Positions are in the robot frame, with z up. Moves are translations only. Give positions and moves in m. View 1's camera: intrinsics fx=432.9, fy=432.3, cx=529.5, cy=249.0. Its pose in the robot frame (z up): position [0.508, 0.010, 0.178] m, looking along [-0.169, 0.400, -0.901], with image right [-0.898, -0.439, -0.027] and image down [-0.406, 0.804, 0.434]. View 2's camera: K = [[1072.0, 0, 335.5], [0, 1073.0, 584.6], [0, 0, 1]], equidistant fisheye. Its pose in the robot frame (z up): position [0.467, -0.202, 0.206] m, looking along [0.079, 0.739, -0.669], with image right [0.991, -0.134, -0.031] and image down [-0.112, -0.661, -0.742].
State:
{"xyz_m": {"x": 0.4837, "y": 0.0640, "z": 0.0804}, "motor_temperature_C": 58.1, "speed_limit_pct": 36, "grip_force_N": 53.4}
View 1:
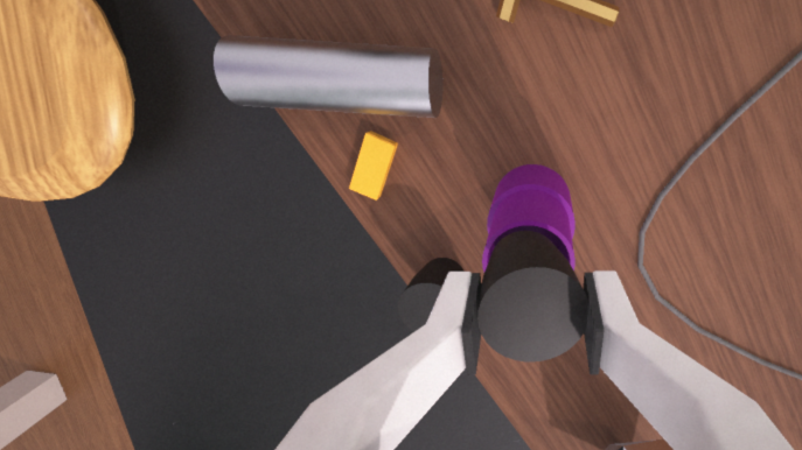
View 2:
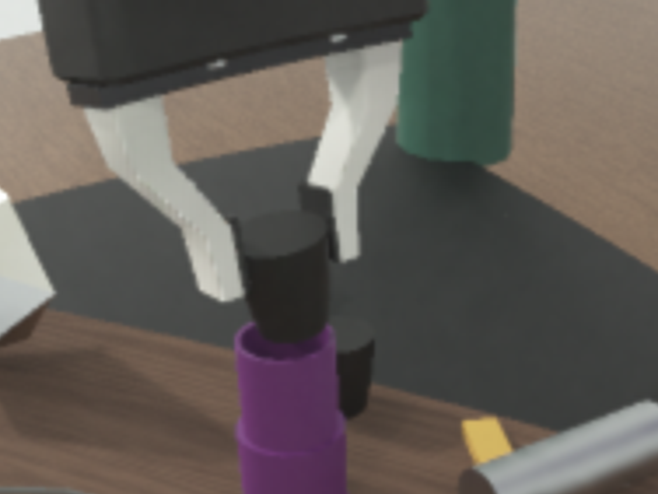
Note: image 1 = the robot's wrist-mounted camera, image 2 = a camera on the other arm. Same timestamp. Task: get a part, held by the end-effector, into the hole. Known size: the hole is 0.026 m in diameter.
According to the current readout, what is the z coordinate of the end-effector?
0.0804 m
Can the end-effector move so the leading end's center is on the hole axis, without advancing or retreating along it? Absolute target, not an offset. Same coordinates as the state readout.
{"x": 0.4812, "y": 0.0668, "z": 0.0804}
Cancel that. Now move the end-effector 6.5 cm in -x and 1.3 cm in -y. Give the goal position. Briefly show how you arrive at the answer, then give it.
Now at {"x": 0.4837, "y": 0.0640, "z": 0.0804}
Move by {"x": -0.0650, "y": -0.0130, "z": 0.0000}
x: 0.4837 - 0.0650 = 0.4187
y: 0.0640 - 0.0130 = 0.0510
z: 0.0804 + 0.0000 = 0.0804
=> {"x": 0.4187, "y": 0.0510, "z": 0.0804}
